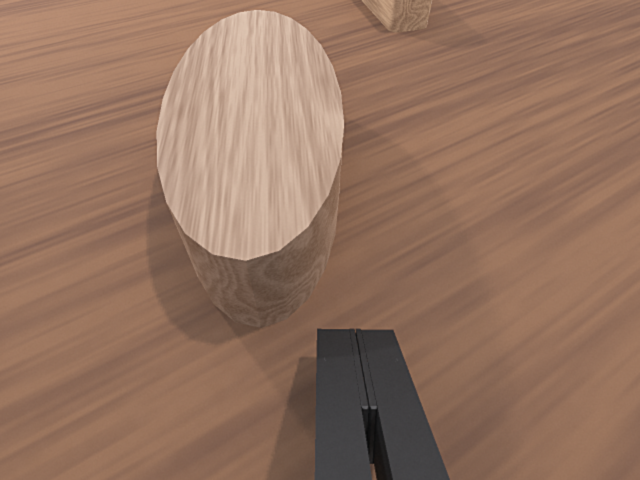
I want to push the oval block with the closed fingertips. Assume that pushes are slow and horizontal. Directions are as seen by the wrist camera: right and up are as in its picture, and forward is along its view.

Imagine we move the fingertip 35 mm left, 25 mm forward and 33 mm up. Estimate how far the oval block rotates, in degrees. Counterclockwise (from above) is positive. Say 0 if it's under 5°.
-16
